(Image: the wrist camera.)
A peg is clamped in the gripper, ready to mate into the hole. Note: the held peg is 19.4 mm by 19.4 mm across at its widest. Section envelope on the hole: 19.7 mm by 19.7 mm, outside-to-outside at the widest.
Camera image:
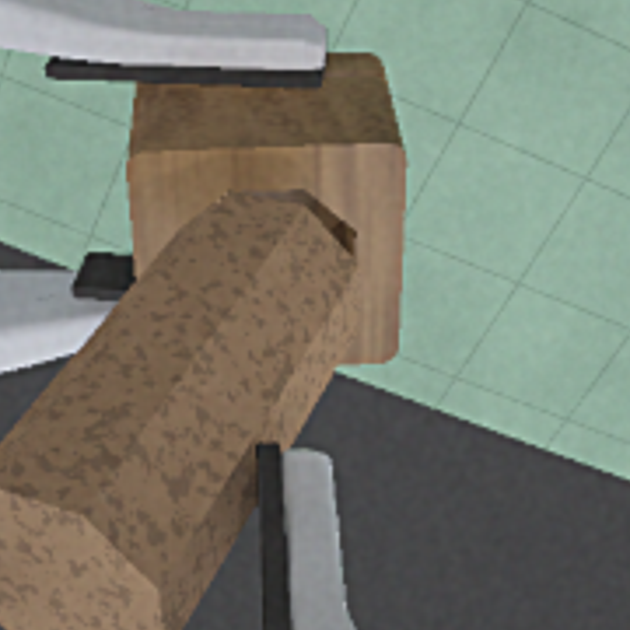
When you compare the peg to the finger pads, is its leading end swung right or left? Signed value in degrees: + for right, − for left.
24
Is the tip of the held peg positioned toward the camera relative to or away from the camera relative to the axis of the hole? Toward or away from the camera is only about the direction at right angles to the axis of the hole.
Toward
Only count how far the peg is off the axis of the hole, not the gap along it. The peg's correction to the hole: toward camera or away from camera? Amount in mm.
Away from camera, 8 mm.
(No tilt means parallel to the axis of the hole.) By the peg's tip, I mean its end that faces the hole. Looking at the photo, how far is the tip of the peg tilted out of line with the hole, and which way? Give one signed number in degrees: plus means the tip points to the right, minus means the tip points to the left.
24°
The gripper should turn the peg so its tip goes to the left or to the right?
So the tip goes to the left.
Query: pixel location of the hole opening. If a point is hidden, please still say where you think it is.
(269, 264)
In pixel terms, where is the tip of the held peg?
(268, 278)
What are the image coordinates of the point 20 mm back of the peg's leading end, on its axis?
(185, 397)
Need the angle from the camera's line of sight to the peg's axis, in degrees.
41
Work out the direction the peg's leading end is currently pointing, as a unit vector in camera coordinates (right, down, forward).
[0.39, -0.50, 0.77]
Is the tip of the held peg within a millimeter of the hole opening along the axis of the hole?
No
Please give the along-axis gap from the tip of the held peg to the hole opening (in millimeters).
14
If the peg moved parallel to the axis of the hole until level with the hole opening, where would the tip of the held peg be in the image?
(264, 206)
